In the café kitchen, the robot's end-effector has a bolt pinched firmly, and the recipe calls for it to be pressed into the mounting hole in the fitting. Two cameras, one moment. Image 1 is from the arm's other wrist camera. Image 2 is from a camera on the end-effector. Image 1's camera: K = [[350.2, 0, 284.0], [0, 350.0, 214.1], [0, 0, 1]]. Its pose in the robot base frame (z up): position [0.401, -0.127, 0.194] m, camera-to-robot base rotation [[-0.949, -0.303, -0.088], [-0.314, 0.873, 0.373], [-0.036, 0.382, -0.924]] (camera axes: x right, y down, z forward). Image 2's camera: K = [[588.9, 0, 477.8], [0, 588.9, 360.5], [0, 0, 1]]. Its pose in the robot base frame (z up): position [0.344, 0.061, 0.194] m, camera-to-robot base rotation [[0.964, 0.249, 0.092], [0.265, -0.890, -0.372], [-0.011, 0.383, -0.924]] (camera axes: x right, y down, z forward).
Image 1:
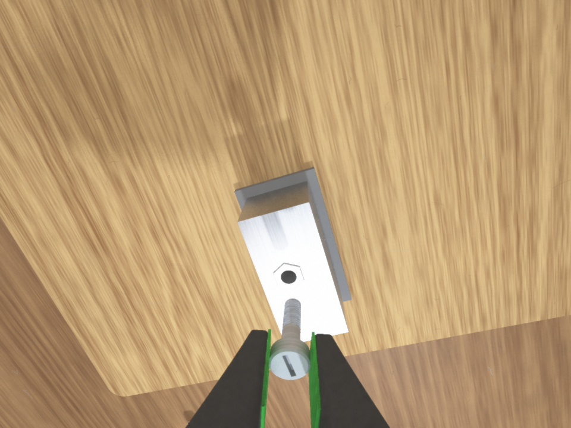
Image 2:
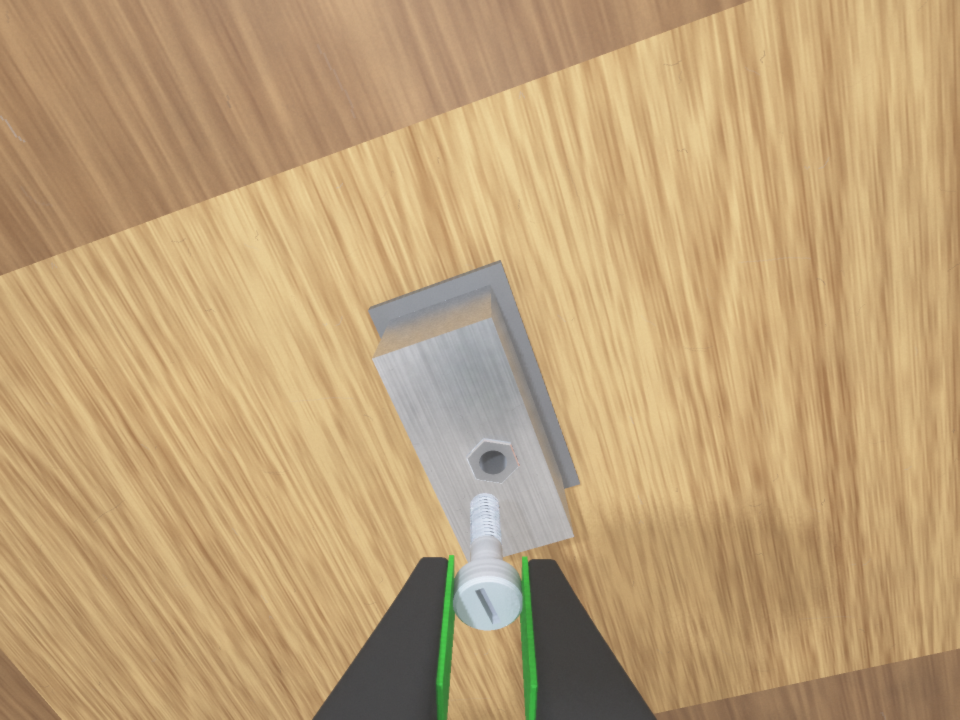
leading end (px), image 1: (292, 304)
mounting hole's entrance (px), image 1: (288, 277)
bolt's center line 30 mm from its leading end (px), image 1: (290, 353)
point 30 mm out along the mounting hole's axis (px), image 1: (286, 314)
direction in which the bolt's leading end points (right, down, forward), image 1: [0.06, -0.38, 0.92]
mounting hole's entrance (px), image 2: (493, 462)
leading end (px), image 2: (484, 504)
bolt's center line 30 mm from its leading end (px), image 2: (487, 586)
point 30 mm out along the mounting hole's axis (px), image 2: (494, 525)
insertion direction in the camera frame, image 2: [0.01, -0.38, 0.92]
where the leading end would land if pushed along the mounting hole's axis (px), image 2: (484, 460)
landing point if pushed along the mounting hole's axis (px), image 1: (293, 278)

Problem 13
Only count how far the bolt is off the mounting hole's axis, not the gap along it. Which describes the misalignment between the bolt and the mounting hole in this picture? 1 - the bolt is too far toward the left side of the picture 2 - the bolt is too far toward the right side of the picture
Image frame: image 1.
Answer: 2

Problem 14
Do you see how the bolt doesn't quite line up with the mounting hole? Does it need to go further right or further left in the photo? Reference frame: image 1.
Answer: It needs to go further left.

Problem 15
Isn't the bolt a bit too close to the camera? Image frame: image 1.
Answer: No

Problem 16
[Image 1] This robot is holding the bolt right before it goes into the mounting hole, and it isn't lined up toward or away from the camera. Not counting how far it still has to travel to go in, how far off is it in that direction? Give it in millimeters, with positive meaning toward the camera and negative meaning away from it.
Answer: -0.7 mm

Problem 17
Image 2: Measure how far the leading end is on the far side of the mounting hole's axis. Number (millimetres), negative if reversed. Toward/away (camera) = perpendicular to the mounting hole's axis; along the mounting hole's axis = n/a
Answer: -0.7

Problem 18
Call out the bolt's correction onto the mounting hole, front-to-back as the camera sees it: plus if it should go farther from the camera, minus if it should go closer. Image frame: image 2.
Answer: +0.7 mm
